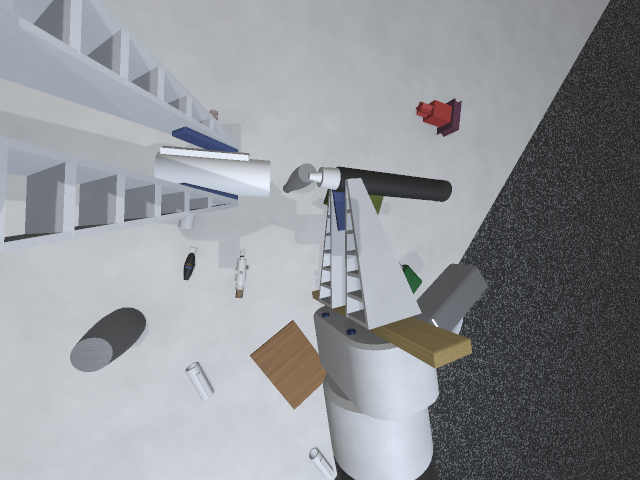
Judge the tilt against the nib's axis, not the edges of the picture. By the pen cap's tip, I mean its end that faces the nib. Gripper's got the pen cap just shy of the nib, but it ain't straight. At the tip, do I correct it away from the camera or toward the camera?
Away

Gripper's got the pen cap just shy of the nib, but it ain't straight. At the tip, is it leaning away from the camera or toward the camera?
Toward

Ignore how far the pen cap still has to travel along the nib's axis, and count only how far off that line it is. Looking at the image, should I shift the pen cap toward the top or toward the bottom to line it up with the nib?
Shift it toward the top of the image.

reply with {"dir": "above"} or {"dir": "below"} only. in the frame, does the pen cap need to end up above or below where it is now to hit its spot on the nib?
{"dir": "above"}

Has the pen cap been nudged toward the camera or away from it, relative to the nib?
Toward it

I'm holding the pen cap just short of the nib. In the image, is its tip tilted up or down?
Up

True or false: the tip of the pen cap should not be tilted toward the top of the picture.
True

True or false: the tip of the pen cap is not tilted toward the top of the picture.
False
